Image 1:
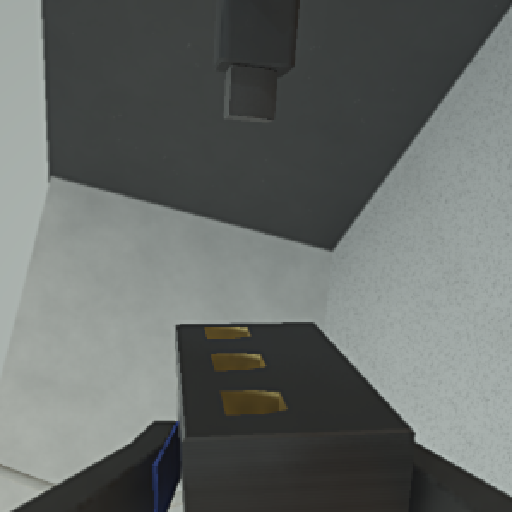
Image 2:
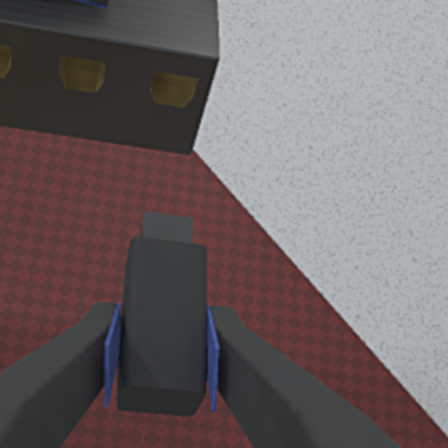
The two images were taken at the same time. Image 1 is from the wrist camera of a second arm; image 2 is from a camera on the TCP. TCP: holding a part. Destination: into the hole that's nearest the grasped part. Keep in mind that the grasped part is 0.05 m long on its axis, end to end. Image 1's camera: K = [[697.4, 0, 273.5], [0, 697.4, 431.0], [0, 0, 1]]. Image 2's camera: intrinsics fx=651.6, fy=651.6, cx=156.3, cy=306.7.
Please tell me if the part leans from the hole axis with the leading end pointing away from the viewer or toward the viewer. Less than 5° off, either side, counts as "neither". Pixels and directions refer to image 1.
neither

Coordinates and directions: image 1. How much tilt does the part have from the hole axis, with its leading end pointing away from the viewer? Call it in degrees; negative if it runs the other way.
-1

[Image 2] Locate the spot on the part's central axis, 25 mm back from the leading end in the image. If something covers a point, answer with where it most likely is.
(163, 306)

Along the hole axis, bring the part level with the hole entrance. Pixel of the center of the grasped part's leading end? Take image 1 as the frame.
(248, 332)

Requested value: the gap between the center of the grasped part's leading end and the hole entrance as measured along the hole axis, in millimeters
50 mm

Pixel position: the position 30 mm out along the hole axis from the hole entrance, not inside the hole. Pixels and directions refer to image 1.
(226, 209)

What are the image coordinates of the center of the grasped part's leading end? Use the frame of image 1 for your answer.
(248, 119)

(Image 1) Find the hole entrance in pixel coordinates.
(227, 332)

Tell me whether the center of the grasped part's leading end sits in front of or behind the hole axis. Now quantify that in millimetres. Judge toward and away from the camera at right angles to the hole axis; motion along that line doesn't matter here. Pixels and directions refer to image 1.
0 mm

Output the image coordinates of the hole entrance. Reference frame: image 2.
(172, 90)

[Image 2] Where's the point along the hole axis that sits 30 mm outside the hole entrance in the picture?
(171, 159)

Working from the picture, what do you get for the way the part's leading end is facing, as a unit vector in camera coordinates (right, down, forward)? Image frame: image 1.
[-0.08, 0.94, 0.34]

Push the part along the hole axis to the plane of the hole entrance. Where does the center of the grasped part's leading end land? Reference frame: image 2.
(169, 104)

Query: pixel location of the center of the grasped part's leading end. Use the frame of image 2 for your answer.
(165, 226)

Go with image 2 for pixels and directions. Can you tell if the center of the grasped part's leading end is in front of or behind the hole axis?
behind

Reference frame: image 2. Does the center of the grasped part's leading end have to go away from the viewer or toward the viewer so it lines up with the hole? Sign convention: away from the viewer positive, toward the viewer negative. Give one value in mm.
-5
